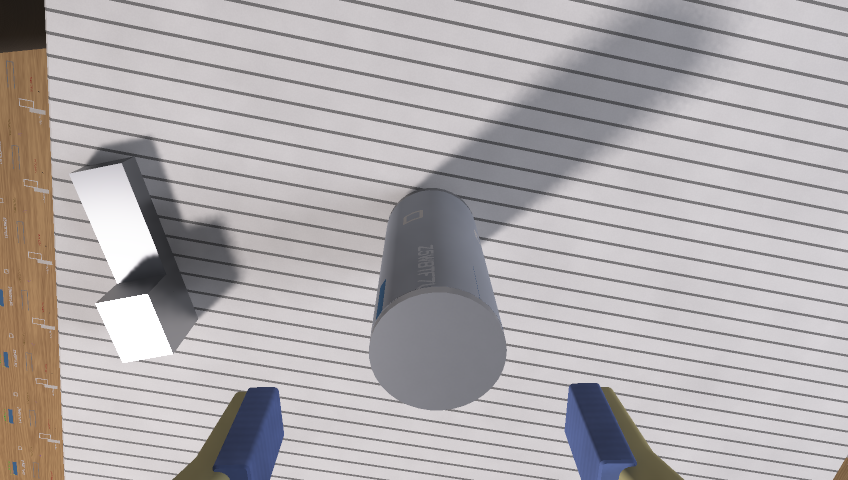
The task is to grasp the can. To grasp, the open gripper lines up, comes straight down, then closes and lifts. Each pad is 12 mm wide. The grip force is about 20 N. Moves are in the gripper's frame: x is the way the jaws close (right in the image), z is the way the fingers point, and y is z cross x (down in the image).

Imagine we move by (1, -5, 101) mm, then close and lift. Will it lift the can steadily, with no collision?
No.
